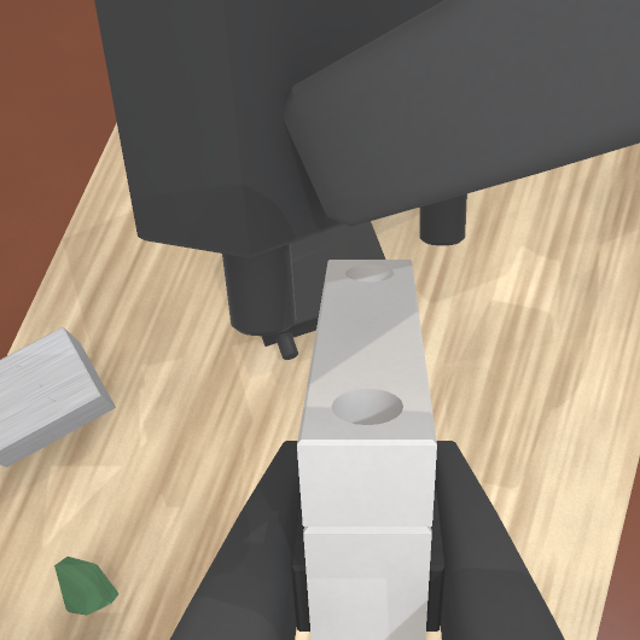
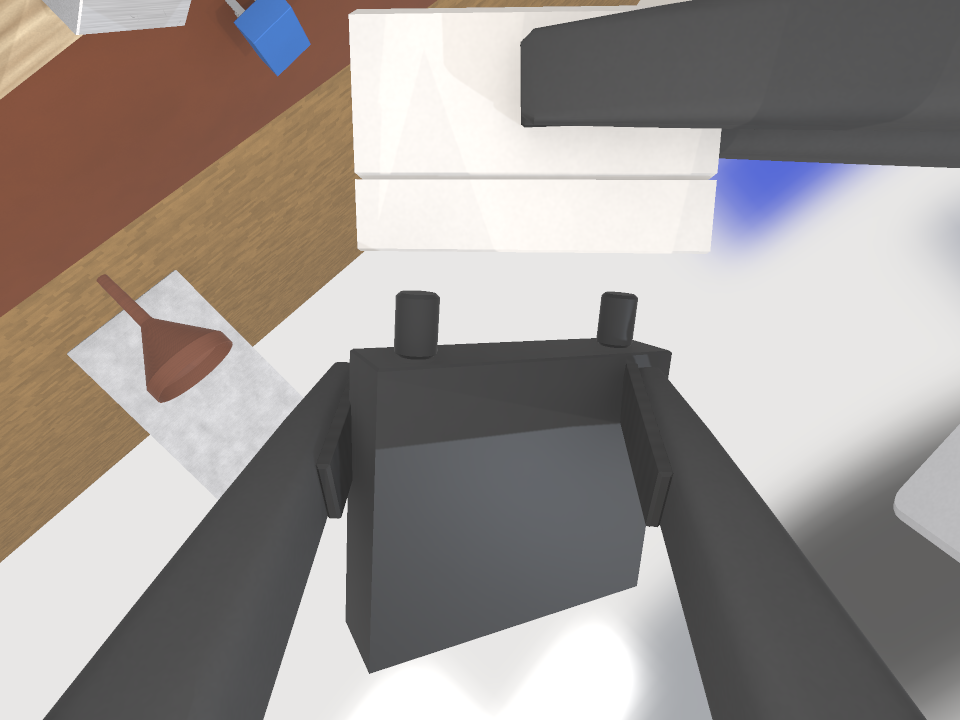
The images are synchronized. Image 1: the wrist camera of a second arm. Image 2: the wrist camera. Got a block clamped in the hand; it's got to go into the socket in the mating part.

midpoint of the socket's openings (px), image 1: [368, 327]
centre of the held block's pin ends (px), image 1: [368, 276]
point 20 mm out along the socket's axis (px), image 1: [368, 169]
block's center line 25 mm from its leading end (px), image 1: [363, 51]
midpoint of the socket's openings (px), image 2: [529, 251]
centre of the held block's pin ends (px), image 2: [529, 293]
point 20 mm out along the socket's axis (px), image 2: [526, 366]
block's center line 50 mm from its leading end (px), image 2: [506, 552]
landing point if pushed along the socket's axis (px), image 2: [530, 251]
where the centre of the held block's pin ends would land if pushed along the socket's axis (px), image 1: [368, 327]
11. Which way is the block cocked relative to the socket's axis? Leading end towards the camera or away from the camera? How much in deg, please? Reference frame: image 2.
towards, 1°
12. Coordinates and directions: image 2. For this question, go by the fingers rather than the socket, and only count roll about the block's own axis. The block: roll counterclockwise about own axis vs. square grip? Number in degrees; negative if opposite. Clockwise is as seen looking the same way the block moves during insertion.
-31
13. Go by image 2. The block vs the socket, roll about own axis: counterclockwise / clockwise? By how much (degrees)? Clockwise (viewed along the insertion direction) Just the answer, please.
clockwise, 32°
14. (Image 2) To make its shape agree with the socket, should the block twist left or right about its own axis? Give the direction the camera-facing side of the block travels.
left
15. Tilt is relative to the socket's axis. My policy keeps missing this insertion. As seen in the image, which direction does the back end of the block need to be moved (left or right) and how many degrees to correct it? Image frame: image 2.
Right, 4 degrees
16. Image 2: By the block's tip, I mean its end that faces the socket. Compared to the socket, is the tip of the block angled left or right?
Right.
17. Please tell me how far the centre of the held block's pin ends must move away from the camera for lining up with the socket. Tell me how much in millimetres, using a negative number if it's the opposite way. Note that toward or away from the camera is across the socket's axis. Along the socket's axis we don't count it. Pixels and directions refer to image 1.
0
